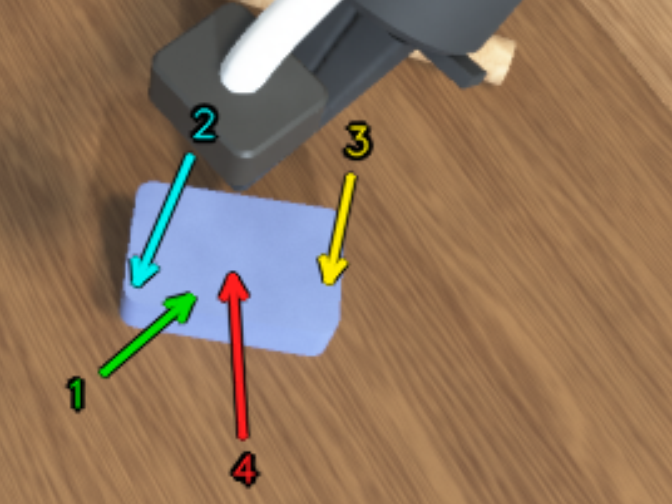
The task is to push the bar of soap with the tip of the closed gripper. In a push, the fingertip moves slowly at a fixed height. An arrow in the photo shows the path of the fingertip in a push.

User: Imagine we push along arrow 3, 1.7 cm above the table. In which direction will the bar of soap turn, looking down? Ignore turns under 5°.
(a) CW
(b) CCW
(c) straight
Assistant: a
